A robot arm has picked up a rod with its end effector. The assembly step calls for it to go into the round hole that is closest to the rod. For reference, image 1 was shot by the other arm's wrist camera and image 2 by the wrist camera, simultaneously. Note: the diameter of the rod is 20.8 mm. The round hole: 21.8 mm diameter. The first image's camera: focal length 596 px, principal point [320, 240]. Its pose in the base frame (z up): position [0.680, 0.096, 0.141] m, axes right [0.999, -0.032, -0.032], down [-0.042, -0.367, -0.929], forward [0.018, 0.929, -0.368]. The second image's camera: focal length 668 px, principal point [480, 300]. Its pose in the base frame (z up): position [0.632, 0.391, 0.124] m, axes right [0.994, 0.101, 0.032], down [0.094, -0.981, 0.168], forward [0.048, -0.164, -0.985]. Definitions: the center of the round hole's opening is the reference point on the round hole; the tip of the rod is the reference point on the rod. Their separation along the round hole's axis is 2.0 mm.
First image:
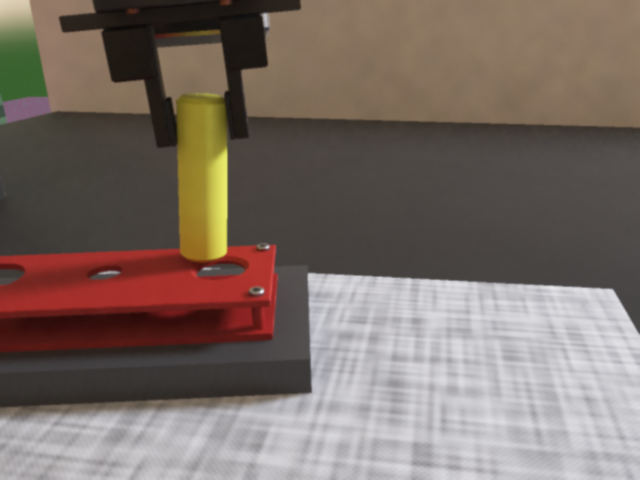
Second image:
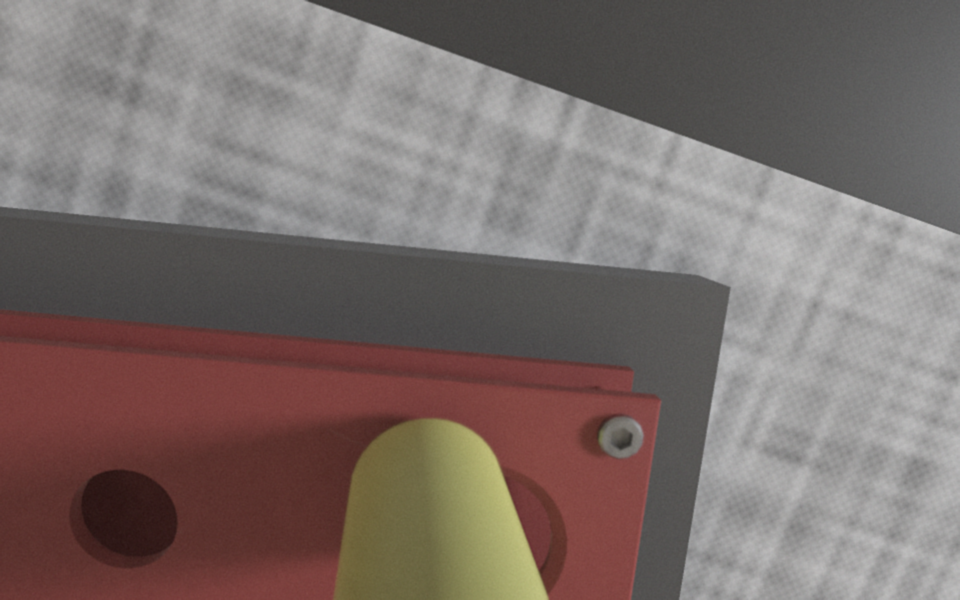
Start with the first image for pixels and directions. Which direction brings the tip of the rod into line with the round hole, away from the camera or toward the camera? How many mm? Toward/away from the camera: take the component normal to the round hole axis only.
toward, 11.3 mm
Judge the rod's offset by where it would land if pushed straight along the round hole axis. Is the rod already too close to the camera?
No
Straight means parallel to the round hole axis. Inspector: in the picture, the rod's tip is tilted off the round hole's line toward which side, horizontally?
Left
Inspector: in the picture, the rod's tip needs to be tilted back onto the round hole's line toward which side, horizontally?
Right
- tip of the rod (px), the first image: [203, 255]
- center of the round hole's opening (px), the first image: [220, 267]
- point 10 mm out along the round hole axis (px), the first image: [218, 246]
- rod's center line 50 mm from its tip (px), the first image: [202, 147]
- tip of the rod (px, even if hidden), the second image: [426, 484]
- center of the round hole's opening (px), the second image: [479, 546]
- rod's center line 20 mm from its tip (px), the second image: [434, 563]
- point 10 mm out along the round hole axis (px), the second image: [482, 587]
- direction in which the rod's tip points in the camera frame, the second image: [-0.12, -0.17, 0.98]
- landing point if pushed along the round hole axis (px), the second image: [427, 478]
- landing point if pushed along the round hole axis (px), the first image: [204, 259]
